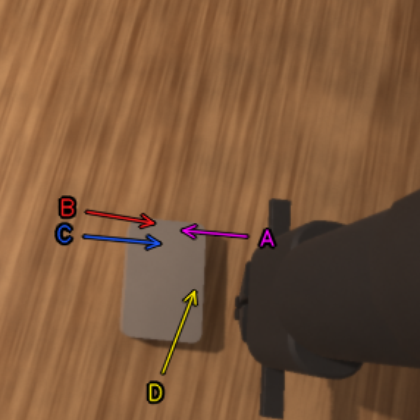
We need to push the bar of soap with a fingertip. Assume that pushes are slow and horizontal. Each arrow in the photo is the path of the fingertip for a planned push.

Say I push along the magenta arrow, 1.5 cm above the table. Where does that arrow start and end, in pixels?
From [246, 236] to [183, 230]

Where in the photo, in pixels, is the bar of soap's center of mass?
[161, 280]

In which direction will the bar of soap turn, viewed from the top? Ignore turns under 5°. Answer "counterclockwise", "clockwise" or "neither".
counterclockwise
